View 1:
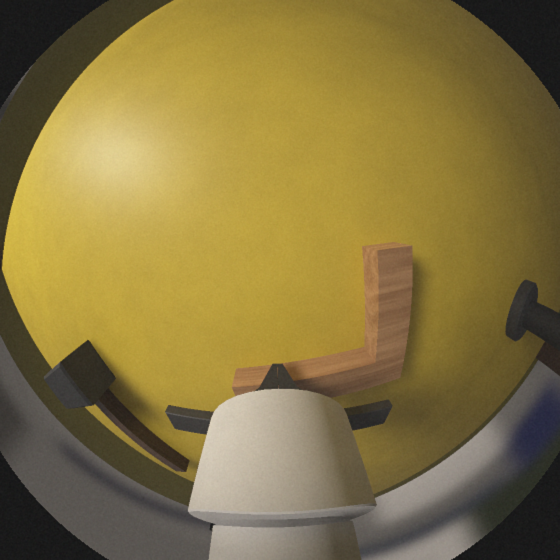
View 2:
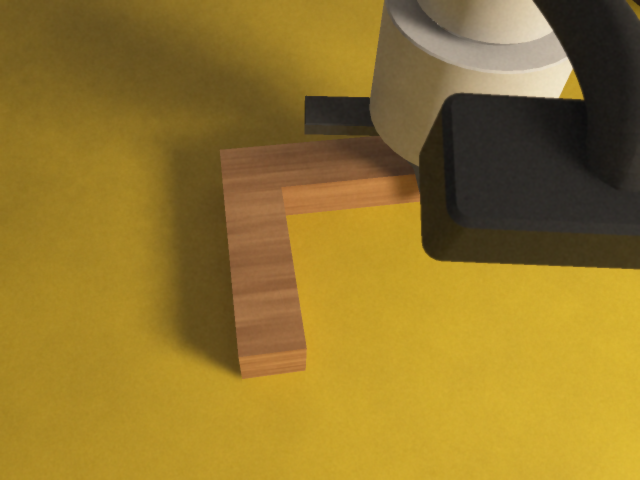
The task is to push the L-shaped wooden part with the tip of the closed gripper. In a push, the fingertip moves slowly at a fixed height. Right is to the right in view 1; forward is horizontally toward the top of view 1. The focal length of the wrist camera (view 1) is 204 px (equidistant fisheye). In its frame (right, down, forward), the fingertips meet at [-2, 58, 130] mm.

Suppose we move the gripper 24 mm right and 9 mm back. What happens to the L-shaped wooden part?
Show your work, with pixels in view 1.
The push goes from [277, 365] to [311, 374].
In view 1, it goes mostly right.
The center of mass is at [346, 352].
The push's line passes below the center of mass.
Pushing right, below the center of mass, turns it counterclockwise.
Answer: It slides, and turns counterclockwise by about 10° (seen from above).
